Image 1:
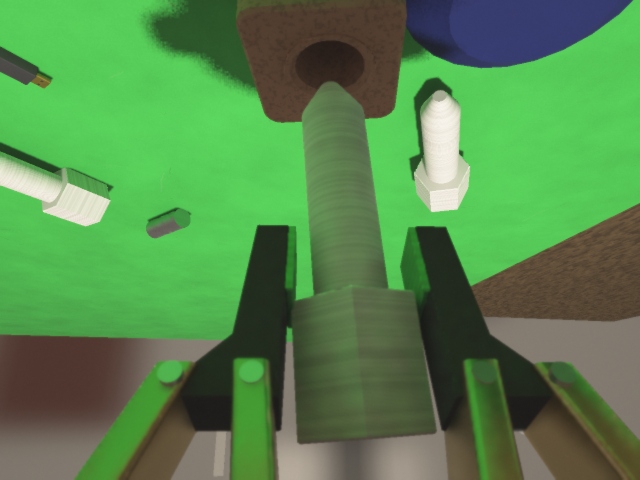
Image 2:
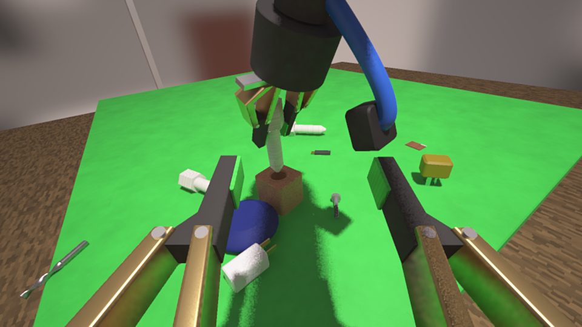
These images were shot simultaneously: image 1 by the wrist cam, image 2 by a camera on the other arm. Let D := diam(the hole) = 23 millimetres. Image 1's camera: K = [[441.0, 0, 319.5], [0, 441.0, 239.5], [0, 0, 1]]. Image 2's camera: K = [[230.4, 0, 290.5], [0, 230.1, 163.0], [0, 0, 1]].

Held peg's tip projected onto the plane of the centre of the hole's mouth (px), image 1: [329, 73]
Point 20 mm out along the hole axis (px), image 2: [277, 162]
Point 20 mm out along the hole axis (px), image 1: [330, 122]
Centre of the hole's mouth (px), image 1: [329, 71]
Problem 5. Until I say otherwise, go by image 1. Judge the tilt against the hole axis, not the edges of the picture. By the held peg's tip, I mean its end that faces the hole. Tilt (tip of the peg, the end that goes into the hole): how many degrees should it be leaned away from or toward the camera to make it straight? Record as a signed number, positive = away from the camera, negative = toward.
-4°
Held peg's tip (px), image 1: [329, 88]
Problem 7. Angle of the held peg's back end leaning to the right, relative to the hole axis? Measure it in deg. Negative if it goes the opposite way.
4
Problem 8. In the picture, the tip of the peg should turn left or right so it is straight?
right
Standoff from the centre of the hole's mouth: 6 mm
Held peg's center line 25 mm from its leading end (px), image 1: [336, 152]
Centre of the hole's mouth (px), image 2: [278, 174]
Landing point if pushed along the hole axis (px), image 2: [278, 174]
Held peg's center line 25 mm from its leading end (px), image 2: [275, 156]
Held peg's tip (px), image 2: [277, 170]
